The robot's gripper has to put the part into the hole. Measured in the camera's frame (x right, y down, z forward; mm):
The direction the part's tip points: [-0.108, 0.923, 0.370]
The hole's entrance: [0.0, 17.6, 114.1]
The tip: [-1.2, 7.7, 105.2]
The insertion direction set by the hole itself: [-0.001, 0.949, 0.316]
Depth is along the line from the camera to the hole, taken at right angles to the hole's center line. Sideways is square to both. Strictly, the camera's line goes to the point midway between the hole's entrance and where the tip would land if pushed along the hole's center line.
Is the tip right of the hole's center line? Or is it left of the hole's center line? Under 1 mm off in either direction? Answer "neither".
Left

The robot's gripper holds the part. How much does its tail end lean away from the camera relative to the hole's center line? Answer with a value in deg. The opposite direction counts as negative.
-3

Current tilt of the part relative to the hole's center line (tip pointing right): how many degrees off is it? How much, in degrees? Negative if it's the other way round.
-6

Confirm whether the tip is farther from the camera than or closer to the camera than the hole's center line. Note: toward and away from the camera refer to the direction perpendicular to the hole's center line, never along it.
Closer
